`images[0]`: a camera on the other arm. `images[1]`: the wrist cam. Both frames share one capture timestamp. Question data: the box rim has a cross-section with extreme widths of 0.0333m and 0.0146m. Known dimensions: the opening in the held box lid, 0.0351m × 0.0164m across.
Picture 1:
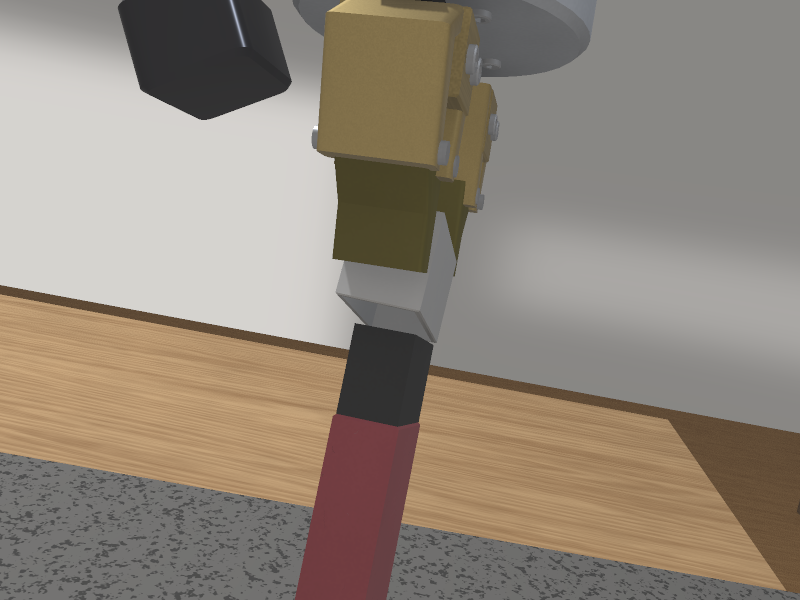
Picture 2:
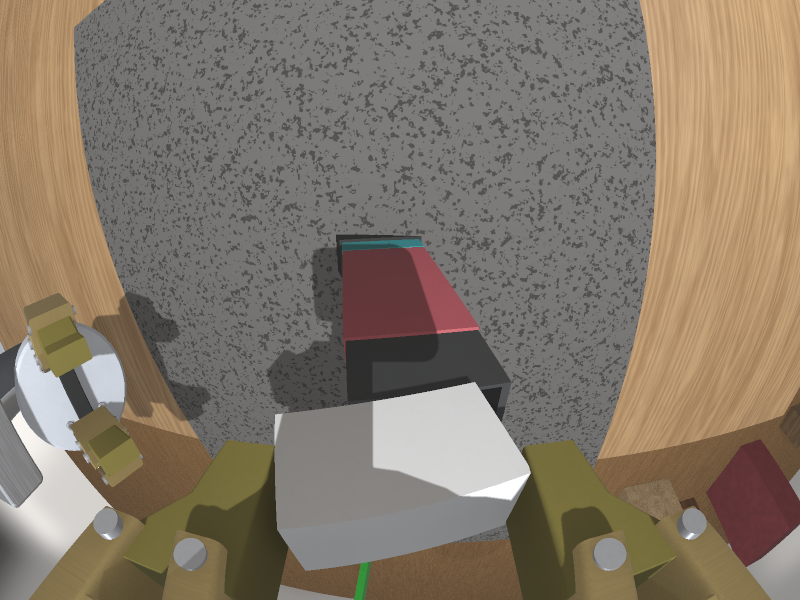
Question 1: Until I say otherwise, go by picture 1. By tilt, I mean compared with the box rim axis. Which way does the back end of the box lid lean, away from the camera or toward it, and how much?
Away from the camera, 5.6 degrees.

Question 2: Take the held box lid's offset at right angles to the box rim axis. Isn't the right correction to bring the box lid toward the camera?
No

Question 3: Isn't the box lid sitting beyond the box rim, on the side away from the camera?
No

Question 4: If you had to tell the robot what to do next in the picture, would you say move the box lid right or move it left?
I'd say move it right.

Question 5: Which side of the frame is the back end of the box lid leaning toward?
Right

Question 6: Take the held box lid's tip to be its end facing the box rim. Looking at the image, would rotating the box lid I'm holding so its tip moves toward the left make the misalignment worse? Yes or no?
Yes
